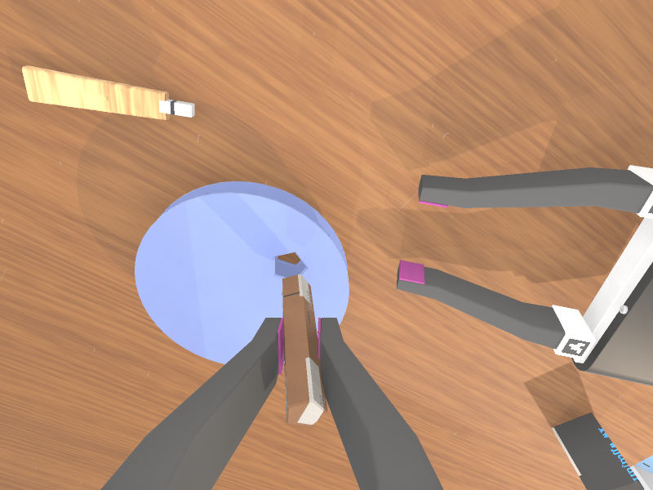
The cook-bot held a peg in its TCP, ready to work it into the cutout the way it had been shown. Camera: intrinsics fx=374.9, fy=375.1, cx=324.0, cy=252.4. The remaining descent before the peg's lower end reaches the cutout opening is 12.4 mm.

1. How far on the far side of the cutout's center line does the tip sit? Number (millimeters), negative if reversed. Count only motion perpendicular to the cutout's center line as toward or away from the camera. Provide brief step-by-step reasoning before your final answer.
Tip at (295, 285), cutout at (288, 266)
Gap along the axis ≈ 12.4 mm
Pushed straight in, it lands at (296, 273)
Its miss has a component of 5.2 px away from the camera
Scale that way ≈ 1.4 px/mm
Offset = 5.2 / 1.4 = 3.7 mm
Answer: 3.7
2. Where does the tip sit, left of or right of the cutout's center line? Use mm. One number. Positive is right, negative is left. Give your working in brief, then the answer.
Tip at (295, 285), cutout at (288, 266)
Gap along the axis ≈ 12.4 mm
Pushed straight in, it lands at (296, 273)
Its miss has a component of 8.3 px right
Scale that way ≈ 1.68 px/mm
Offset = 8.3 / 1.68 = 4.9 mm
Answer: 4.9
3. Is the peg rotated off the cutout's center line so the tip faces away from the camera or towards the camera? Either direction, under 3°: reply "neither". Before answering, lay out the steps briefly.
Tip at (295, 285)
50 mm back along its center line: (300, 352)
If it were straight, that would be at (287, 349)
The difference has a component of 2.1 px away from the camera
At about 1.6 px/mm, that's 2.1 / 1.6 = 1.3 mm
Its back end leans asin(1.3 / 50) = 1° that way, so its tip points towards the camera
Answer: neither
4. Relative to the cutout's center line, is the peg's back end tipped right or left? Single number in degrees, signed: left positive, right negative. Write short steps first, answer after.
Tip at (295, 285)
50 mm back along its center line: (300, 352)
If it were straight, that would be at (287, 349)
The difference has a component of 13.1 px right
At about 2.19 px/mm, that's 13.1 / 2.19 = 6.0 mm
Its back end leans asin(6.0 / 50) = 7° that way, so its tip points left
Answer: -7
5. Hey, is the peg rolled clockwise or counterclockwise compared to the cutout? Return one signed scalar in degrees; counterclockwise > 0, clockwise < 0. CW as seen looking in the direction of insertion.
-1
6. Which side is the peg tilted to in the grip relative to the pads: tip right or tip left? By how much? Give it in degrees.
left, 7°
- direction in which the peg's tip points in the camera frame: [-0.11, -0.54, 0.83]
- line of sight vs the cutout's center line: 33°
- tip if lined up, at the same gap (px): (287, 278)
